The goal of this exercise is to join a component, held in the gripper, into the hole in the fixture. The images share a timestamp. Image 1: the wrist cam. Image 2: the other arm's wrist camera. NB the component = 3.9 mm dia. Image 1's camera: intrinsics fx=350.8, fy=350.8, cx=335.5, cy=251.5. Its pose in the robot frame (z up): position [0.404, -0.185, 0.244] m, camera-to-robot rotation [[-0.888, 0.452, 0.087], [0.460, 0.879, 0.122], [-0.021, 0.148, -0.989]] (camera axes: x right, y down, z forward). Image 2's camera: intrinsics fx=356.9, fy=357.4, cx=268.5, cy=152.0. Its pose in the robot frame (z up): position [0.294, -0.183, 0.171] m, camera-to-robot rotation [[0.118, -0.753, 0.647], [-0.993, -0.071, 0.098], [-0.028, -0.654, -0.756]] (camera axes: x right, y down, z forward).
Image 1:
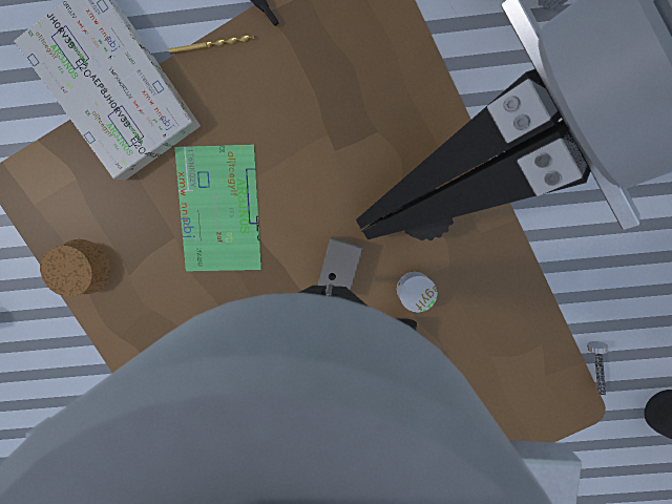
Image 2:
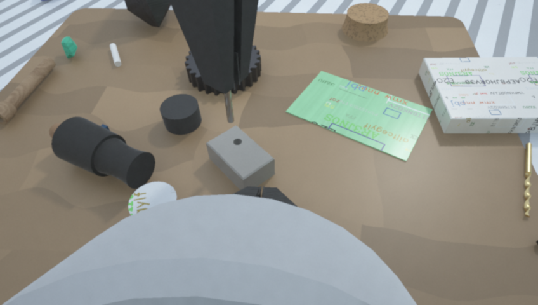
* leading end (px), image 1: (330, 287)
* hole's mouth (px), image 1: (332, 276)
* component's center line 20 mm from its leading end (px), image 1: (329, 295)
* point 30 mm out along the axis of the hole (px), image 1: (330, 287)
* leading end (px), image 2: (230, 121)
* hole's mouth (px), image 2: (237, 141)
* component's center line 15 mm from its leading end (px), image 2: (228, 101)
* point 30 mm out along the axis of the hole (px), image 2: (232, 103)
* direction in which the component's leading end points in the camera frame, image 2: [0.01, 0.65, 0.76]
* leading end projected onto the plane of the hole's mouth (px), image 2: (233, 139)
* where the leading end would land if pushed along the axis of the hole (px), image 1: (331, 281)

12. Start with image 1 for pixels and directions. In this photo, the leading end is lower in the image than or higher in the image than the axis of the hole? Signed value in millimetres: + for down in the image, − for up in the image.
3.2

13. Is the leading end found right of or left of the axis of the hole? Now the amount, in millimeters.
left, 0.3 mm

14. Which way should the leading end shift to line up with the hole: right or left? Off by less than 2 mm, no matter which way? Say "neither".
neither

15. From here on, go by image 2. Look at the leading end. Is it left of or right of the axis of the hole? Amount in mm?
left, 2.1 mm
